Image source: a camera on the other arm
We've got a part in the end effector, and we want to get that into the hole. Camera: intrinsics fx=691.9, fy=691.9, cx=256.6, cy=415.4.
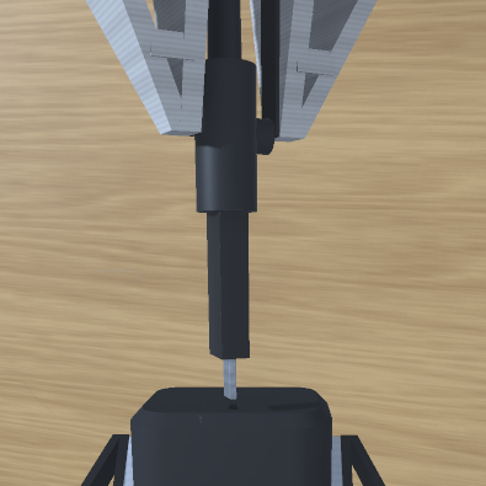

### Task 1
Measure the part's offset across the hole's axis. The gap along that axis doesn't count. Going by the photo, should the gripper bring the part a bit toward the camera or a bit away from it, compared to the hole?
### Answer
A bit away from the camera, 3.7 mm.
